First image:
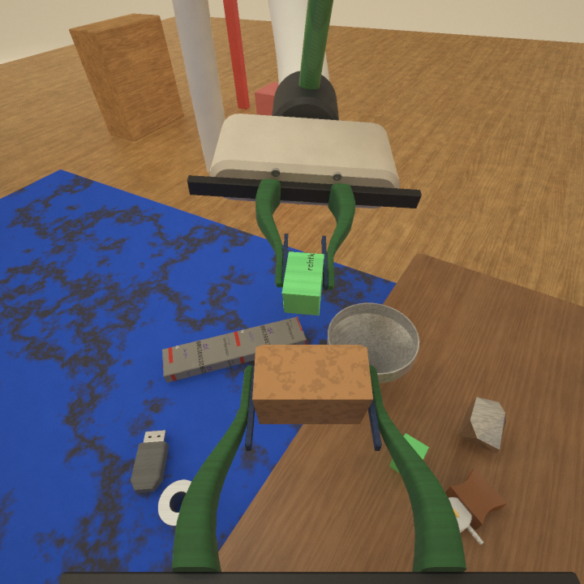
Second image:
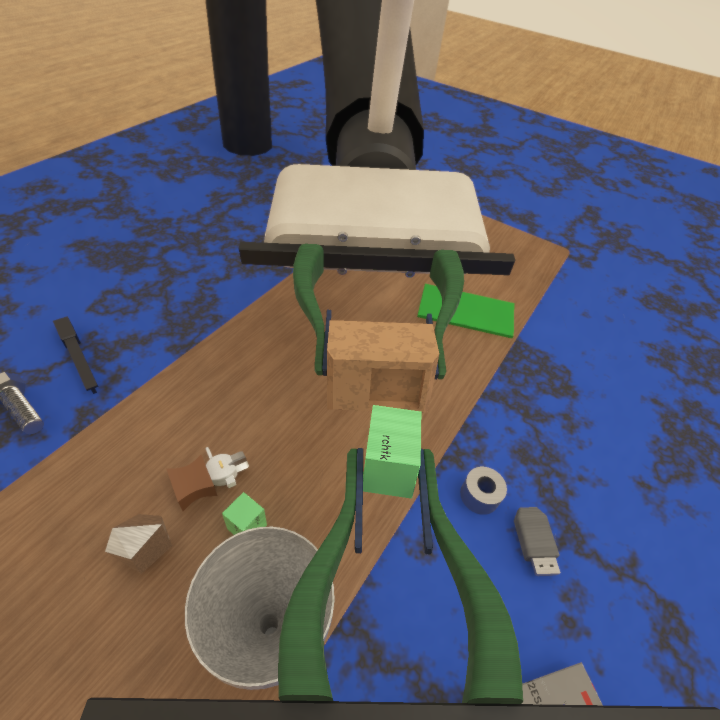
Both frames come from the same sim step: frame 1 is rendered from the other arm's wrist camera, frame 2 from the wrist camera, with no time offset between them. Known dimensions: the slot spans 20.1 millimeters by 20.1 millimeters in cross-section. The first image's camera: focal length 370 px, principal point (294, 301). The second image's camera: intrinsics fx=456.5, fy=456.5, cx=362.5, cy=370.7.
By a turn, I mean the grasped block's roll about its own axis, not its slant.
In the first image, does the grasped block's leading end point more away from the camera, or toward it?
Toward
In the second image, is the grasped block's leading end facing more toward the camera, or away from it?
Away
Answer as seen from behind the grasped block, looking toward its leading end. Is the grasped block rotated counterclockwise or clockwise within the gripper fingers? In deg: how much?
Clockwise, 5.4°
